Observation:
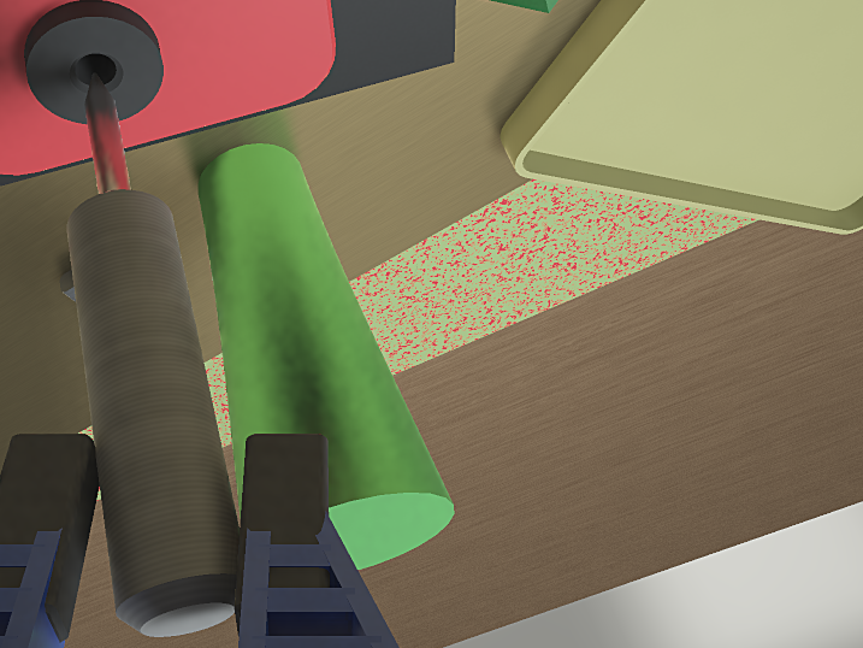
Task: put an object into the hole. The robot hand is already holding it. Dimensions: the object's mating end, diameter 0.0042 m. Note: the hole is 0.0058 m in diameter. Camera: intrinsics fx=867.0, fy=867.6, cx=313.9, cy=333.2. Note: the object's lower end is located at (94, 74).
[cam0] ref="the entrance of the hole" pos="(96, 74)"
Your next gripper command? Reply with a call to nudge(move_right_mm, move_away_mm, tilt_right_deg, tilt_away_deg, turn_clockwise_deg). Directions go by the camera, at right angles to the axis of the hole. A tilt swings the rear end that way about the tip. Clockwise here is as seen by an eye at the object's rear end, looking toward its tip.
nudge(0.2, 0.1, 0, 0, 0)

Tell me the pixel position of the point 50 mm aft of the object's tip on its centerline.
(145, 372)

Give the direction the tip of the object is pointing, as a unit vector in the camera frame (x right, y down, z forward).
[-0.25, -0.82, 0.52]

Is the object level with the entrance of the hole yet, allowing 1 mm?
Yes

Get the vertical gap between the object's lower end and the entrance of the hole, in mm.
0 mm

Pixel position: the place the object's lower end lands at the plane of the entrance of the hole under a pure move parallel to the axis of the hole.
(94, 73)

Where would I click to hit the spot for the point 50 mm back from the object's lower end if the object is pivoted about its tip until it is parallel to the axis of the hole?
(145, 372)
